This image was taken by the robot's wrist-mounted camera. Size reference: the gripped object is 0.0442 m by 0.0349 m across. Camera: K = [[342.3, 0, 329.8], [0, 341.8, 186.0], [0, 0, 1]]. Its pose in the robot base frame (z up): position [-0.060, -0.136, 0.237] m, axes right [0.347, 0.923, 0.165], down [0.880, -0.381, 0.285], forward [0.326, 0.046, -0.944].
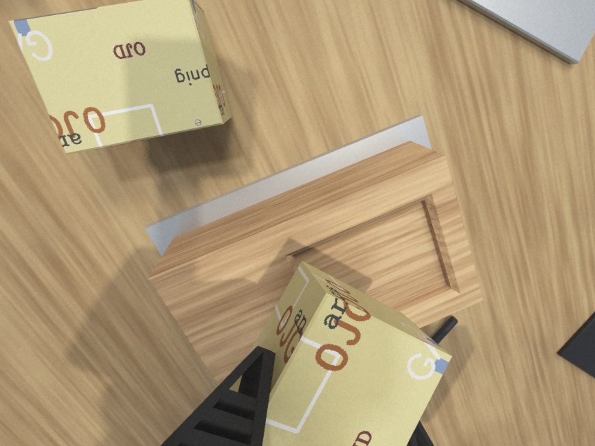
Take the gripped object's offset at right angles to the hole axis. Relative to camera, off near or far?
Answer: Far
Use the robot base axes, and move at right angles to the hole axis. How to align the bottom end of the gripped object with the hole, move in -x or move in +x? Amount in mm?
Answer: -x, 2 mm
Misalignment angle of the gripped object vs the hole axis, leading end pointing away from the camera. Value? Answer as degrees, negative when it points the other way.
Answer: 10
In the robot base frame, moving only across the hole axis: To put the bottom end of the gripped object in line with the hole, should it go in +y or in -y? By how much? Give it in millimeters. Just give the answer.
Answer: +y, 27 mm
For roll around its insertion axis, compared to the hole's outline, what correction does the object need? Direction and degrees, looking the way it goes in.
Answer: Clockwise 35°
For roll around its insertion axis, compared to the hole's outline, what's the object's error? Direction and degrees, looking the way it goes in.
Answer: Counterclockwise 35°
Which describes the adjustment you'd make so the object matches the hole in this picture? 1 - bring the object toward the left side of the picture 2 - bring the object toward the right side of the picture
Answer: 2
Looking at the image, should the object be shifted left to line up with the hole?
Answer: No
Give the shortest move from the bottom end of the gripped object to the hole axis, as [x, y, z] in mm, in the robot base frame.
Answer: [-1.7, 26.5, 0.0]
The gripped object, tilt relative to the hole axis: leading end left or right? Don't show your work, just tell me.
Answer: Left
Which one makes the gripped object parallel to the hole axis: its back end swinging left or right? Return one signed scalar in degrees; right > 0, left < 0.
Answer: -11
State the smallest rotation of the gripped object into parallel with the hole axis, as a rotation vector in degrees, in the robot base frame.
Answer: [11, 9, 0]
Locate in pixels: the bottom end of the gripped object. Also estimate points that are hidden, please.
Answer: [314, 358]
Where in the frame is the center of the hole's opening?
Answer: [378, 276]
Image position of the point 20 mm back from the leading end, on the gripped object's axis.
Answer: [336, 407]
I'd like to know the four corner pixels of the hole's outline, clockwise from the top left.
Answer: [292, 258], [427, 201], [454, 292], [333, 344]
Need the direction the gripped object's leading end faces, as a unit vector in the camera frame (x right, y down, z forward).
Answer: [-0.28, -0.06, 0.96]
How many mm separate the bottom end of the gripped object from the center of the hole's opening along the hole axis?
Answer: 21 mm
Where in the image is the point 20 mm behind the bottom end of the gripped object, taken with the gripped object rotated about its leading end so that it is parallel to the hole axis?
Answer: [325, 427]
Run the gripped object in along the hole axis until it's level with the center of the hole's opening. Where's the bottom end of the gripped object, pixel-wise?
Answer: [306, 311]
